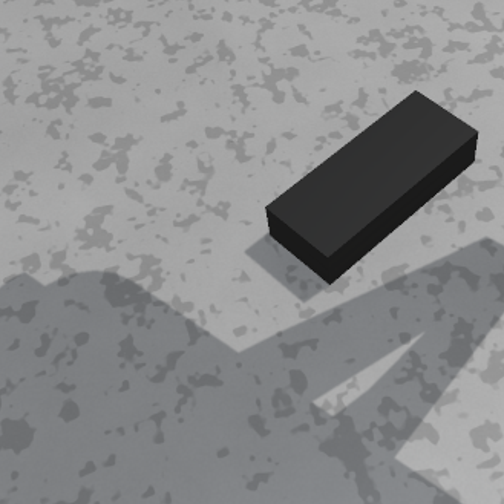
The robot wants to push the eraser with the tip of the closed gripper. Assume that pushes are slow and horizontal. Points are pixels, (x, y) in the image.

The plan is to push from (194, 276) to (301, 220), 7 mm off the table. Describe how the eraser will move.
It slides along with almost no turn.
